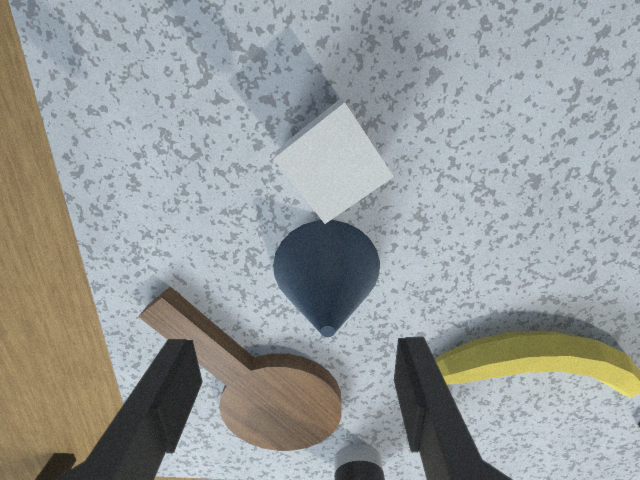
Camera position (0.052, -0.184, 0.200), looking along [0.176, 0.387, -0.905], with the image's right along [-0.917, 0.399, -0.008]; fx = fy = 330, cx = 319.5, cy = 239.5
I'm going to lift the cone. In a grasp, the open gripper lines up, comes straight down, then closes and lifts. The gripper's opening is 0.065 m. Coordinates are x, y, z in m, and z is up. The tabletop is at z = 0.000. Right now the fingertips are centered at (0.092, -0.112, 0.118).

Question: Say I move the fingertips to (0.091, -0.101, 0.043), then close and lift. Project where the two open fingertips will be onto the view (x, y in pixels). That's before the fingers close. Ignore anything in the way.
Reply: (258, 270) and (377, 269)

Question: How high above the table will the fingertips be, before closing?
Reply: 0.043 m

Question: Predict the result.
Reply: The fingers miss it, and close on air.

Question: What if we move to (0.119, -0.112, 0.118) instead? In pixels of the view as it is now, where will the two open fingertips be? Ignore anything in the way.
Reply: (133, 383) and (322, 381)

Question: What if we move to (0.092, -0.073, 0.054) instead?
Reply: (276, 322) and (394, 321)
